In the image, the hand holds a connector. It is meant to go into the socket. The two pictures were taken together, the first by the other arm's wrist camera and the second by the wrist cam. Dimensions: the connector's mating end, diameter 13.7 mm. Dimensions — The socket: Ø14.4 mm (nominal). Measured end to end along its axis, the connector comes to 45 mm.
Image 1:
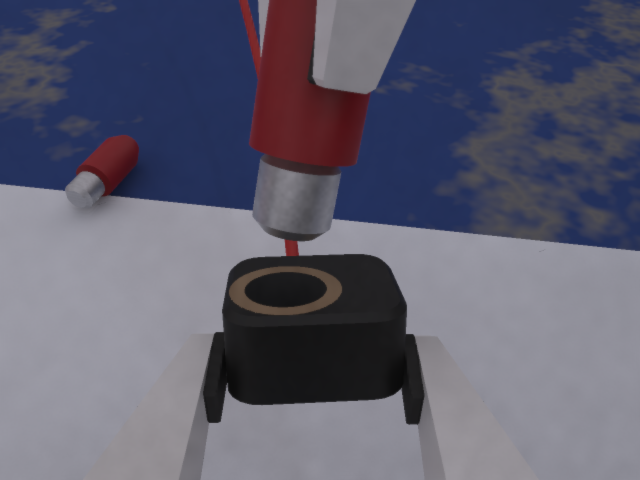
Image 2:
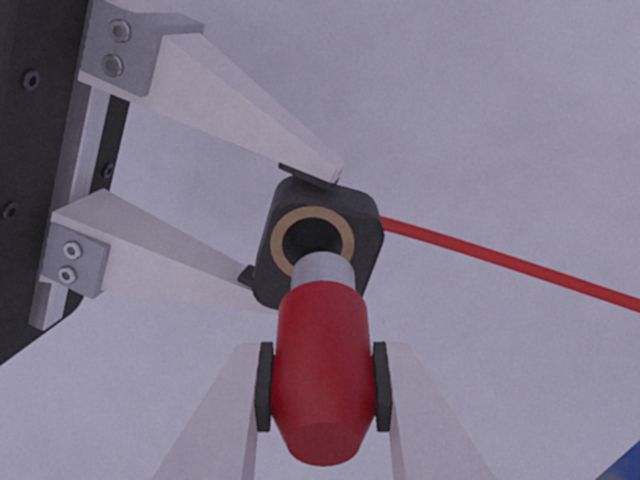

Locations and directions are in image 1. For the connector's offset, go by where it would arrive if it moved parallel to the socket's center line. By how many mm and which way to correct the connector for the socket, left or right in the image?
1 mm left
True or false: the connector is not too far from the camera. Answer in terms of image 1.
False
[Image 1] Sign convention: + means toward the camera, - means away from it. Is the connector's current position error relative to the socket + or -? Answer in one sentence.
The error is -.
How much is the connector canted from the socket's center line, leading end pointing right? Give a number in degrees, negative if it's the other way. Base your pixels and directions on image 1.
-11
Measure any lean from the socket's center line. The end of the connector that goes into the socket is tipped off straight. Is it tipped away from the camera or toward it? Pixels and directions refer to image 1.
toward
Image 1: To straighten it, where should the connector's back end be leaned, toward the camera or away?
It should be leaned toward the camera.
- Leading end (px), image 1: [289, 231]
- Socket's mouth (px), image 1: [285, 288]
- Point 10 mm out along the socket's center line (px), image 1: [284, 235]
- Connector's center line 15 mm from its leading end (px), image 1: [304, 146]
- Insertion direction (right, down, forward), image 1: [0.01, 0.94, 0.35]
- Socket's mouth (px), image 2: [312, 245]
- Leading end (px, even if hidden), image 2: [322, 270]
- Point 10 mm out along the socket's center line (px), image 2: [312, 264]
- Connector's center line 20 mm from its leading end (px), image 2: [323, 335]
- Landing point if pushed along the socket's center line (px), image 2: [321, 251]
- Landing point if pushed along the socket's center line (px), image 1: [291, 282]
